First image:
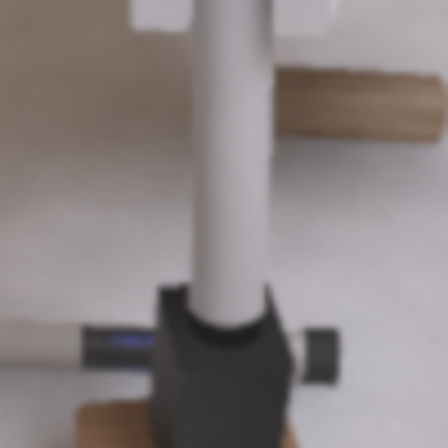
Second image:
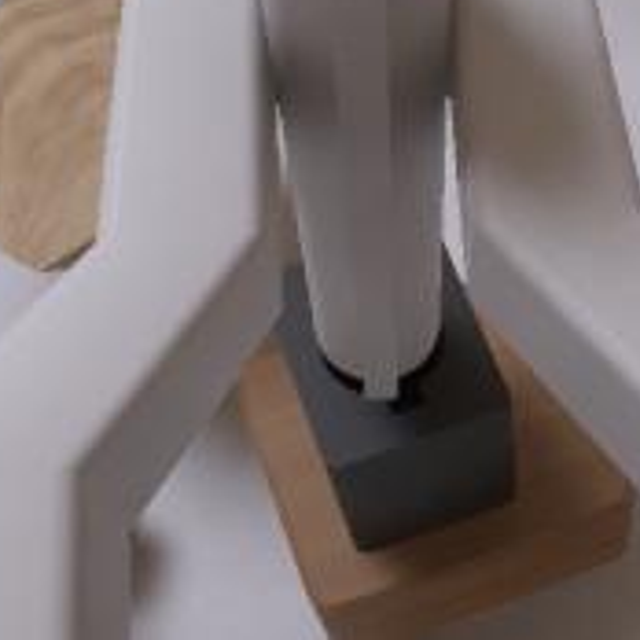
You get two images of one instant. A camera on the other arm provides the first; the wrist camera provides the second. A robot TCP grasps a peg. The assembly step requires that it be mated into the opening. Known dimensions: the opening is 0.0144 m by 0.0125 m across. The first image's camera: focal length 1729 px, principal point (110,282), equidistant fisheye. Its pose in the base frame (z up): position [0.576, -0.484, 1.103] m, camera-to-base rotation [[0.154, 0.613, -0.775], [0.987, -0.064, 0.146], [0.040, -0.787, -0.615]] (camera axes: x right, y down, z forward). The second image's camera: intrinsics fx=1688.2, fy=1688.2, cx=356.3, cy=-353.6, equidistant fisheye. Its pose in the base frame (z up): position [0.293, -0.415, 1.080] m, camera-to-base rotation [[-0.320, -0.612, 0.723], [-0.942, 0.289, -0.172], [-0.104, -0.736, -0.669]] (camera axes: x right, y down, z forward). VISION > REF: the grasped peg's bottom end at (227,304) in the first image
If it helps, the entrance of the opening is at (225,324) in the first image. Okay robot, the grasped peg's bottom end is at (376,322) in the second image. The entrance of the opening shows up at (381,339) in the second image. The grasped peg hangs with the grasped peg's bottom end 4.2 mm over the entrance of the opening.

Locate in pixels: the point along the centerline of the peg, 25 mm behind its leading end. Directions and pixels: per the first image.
(230,167)

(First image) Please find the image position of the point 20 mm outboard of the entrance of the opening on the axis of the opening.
(235,225)

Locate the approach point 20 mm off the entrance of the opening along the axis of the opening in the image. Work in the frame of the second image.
(361,250)

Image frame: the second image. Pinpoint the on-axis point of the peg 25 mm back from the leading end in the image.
(371,229)

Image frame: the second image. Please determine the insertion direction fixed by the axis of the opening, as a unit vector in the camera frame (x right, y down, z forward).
[0.10, 0.74, 0.67]

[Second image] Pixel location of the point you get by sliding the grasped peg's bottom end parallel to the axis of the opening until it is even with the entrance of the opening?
(380,339)

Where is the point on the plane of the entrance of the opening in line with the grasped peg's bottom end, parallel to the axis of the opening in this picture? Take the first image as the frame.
(225,324)

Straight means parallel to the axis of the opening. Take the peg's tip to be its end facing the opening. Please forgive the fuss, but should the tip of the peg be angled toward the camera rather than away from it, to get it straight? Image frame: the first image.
No

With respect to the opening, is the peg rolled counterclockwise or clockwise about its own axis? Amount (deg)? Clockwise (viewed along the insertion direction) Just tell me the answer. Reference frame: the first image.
16° clockwise

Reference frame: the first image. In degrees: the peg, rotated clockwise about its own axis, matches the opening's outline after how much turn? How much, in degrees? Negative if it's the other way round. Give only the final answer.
-16

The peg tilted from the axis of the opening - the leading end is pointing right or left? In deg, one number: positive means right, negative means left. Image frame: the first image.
4

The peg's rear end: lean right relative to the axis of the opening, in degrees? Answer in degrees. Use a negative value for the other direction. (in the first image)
-4

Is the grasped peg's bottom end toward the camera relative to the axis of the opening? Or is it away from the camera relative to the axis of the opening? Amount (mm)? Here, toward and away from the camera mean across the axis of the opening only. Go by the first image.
0.0 mm
